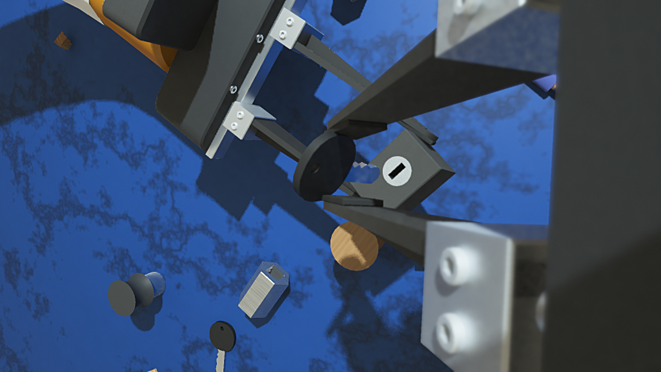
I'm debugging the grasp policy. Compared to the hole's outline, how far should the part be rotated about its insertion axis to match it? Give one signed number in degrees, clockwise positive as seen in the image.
18.0°

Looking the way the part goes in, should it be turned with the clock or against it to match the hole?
With it

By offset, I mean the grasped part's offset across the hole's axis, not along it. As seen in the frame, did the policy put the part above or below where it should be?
Below

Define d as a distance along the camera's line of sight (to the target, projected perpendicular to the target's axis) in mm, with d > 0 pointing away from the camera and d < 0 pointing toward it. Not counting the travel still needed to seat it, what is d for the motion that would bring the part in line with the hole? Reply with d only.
-3

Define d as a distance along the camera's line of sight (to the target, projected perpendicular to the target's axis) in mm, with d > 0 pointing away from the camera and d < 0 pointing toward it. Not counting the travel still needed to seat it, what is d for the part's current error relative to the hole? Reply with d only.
3

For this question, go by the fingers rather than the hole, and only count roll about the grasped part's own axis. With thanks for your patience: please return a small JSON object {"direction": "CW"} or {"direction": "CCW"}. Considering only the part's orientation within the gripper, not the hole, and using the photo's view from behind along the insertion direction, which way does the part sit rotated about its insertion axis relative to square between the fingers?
{"direction": "CW"}

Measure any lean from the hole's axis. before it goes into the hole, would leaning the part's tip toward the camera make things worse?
yes

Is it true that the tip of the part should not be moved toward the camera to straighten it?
Yes
